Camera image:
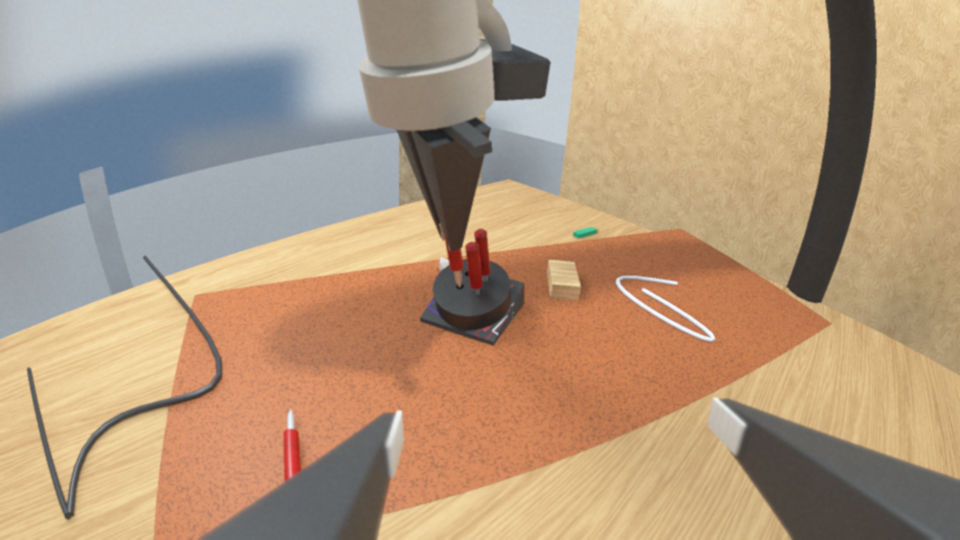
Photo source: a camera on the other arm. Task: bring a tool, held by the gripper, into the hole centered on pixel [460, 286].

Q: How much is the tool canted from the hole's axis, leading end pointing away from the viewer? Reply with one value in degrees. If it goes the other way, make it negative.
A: 0
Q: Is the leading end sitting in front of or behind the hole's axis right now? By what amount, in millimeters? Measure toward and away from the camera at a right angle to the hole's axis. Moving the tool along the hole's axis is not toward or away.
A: In front, 23.1 mm
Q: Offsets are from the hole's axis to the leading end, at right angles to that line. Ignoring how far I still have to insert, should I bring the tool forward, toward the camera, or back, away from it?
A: I should bring it back.
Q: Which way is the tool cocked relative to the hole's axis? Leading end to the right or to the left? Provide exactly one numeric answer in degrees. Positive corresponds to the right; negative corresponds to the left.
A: 0
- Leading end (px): (459, 287)
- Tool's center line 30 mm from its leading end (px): (454, 255)
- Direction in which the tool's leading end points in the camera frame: [0.09, 0.69, 0.72]
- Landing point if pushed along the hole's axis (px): (463, 309)
